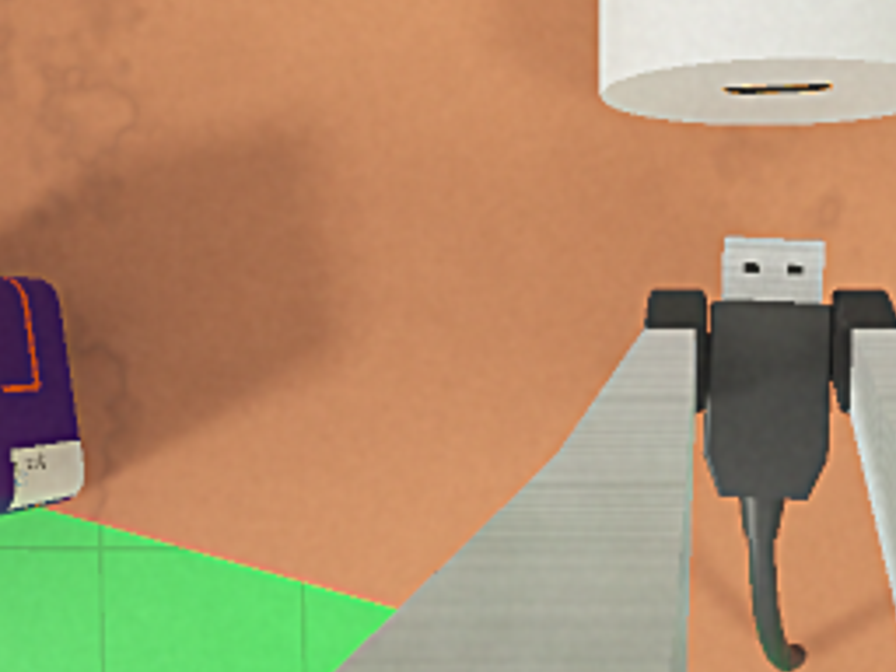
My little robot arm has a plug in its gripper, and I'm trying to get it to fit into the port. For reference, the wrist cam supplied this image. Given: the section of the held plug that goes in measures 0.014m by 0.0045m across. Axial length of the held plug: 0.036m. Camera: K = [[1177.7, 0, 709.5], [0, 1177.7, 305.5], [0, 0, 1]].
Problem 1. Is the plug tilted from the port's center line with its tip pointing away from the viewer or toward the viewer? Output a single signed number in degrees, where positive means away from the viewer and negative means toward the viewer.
-1

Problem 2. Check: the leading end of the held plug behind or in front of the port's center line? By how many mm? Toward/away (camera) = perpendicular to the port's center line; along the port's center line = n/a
Hard to tell from this view: somewhere between 4 mm in front and 7 mm behind. I'd look again from closer, or from another side.

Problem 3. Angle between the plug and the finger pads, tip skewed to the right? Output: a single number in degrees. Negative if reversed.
+2

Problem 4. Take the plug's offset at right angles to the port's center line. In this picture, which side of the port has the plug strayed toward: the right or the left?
It has strayed toward the left.

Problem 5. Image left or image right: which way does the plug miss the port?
Image left

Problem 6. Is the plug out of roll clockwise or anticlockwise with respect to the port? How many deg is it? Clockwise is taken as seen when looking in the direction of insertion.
9 degrees clockwise

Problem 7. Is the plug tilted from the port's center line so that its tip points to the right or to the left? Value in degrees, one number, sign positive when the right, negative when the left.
+3

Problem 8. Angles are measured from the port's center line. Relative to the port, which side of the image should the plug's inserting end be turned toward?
Left
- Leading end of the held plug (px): (773, 239)
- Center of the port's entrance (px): (778, 89)
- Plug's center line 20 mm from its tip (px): (767, 380)
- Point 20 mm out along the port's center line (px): (779, 229)
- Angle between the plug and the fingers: 72 degrees
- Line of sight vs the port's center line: 79 degrees
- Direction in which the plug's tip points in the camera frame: [0.04, -1.00, 0.00]
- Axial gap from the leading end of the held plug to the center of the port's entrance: 21 mm
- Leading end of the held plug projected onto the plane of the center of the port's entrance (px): (771, 88)
